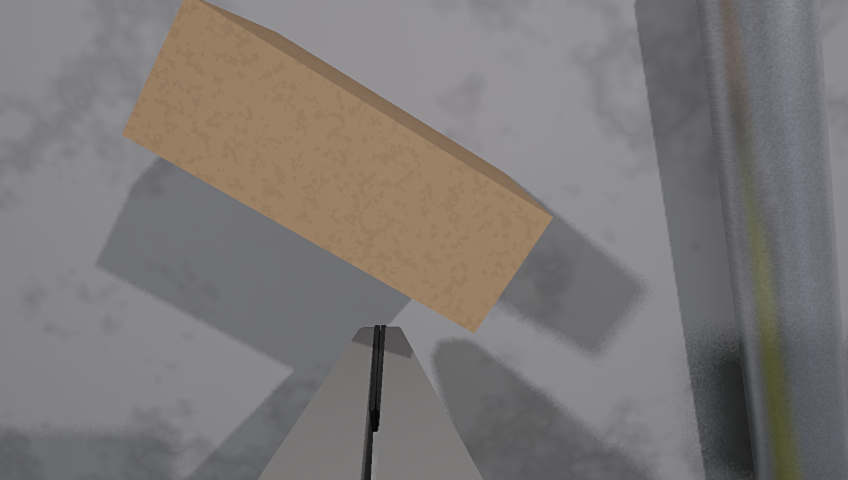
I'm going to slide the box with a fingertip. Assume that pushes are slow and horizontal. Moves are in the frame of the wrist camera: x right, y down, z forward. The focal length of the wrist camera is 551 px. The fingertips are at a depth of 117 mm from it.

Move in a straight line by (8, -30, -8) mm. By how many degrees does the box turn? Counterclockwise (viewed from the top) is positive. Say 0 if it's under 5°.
23

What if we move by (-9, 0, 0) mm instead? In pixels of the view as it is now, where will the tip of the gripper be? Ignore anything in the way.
(337, 336)

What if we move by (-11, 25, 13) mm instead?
(340, 433)

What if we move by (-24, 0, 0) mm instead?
(267, 336)
